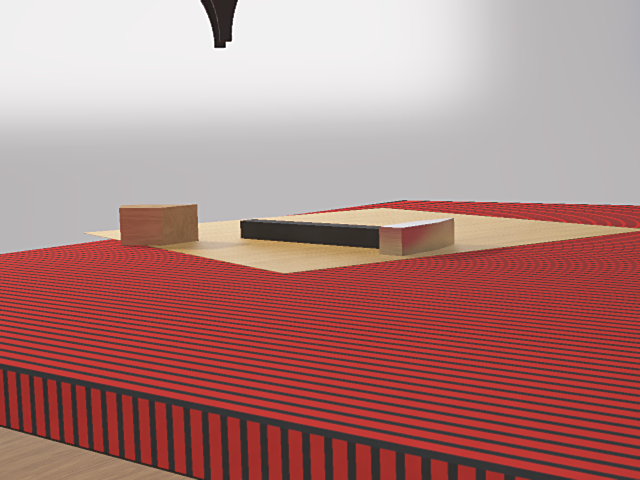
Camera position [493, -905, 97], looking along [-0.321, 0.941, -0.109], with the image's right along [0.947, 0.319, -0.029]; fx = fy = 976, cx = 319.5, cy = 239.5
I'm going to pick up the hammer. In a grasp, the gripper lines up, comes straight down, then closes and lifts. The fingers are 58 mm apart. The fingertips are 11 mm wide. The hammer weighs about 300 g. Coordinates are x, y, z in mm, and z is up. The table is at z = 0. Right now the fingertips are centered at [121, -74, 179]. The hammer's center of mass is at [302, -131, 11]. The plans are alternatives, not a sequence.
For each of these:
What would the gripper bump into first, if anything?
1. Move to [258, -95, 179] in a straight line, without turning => Nothing
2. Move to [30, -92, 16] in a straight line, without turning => The trapezoidal wooden block
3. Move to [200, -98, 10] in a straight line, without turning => The hammer
